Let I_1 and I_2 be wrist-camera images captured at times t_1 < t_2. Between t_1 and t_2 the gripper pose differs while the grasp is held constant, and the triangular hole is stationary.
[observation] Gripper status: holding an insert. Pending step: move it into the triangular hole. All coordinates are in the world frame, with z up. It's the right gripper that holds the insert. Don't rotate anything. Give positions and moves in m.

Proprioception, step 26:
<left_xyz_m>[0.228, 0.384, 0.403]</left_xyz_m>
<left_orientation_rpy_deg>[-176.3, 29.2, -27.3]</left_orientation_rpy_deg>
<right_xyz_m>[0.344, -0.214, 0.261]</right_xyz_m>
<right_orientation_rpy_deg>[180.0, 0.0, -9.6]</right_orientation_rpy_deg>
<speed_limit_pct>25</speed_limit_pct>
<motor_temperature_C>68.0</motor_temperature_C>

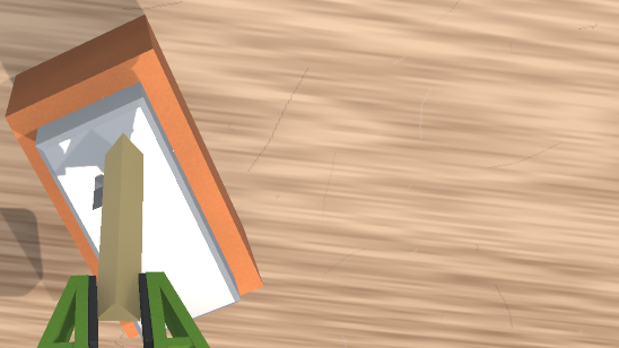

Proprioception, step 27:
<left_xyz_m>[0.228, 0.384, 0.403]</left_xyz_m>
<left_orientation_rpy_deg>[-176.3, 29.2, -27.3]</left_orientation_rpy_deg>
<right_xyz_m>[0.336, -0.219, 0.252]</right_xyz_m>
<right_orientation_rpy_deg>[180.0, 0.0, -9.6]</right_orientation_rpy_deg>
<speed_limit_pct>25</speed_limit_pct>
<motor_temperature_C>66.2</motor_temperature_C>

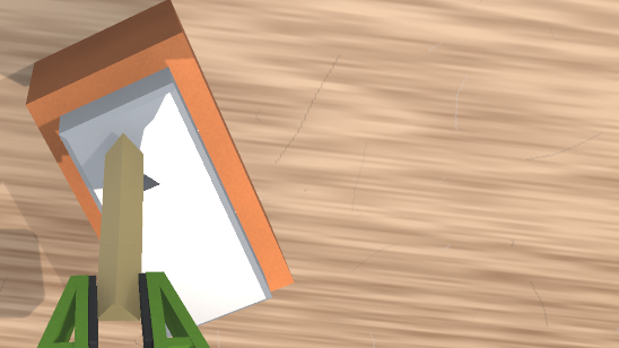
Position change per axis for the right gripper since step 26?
[-0.008, -0.005, -0.009]
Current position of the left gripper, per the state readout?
[0.228, 0.384, 0.403]
